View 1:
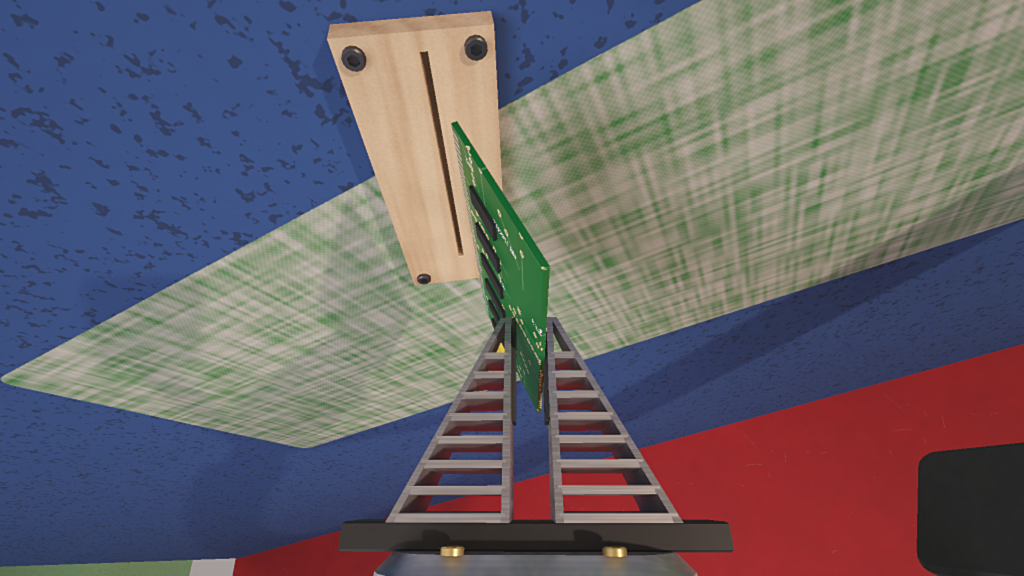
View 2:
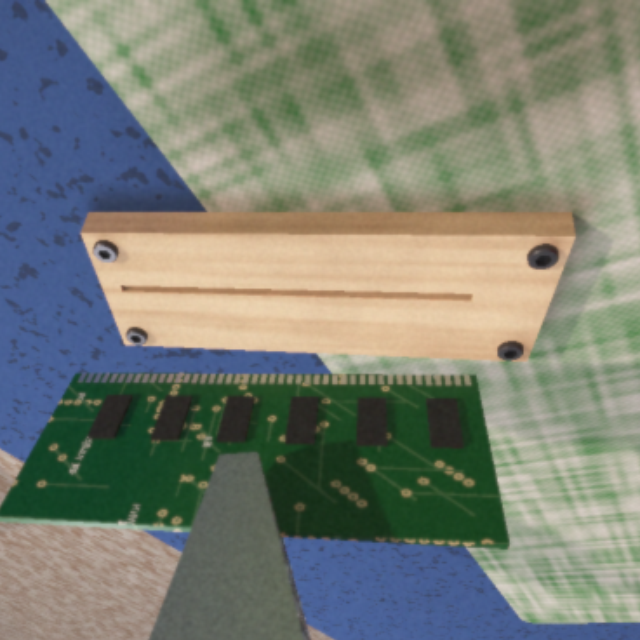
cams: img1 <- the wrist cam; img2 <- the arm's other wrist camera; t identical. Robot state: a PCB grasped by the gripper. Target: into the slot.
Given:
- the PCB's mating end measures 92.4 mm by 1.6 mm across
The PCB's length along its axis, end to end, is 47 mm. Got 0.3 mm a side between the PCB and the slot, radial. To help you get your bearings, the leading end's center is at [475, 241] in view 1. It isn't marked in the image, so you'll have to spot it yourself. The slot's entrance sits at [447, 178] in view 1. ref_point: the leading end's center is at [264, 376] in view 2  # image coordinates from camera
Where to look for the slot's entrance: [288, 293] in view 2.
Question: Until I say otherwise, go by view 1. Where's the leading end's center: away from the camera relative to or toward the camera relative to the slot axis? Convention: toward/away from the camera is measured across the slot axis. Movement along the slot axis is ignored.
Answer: Toward
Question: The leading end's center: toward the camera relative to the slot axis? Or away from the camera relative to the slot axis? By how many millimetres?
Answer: Toward, 1.9 mm
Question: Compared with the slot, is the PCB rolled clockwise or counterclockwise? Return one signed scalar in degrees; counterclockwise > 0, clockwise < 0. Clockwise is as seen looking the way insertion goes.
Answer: 2
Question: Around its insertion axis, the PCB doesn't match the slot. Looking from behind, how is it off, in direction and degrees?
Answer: Counter-clockwise by 2°
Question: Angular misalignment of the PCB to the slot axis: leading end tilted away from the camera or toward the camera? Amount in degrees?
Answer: Toward, 1°
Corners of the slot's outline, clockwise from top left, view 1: [421, 58], [428, 58], [463, 253], [458, 254]
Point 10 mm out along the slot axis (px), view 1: [448, 197]
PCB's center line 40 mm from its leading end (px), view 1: [530, 341]
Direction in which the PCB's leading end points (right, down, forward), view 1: [-0.43, -0.76, 0.49]
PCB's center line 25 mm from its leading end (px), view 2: [249, 448]
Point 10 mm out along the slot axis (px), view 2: [283, 321]
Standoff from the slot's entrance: 33.3 mm
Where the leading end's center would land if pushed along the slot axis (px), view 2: [280, 272]
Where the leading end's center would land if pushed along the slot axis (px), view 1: [467, 172]
